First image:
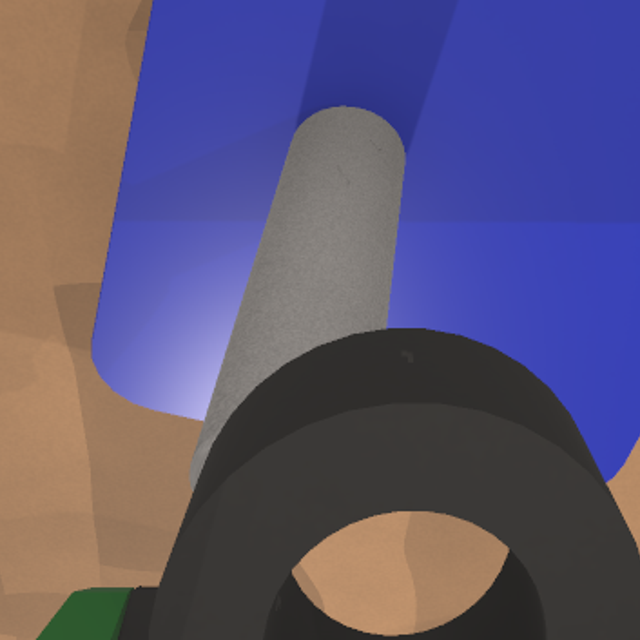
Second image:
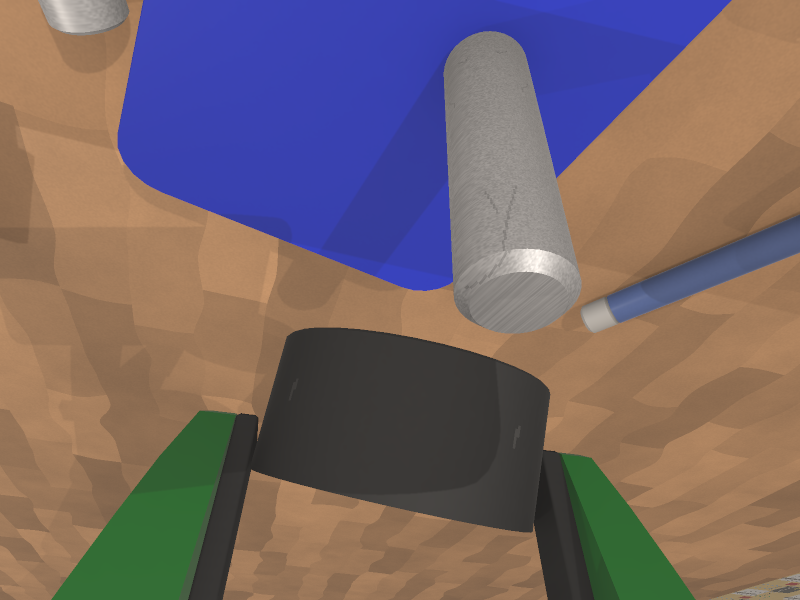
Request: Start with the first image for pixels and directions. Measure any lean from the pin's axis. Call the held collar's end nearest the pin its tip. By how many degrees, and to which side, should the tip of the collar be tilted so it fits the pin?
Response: 2° to the right
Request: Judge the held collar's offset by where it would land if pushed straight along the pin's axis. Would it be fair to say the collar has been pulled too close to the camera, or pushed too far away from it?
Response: pulled
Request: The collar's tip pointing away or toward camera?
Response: away
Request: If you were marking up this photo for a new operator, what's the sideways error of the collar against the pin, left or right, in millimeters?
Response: Right, 10.4 mm
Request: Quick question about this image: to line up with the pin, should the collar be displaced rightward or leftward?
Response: It should be displaced leftward.
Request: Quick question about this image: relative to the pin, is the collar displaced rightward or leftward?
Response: It's displaced rightward.
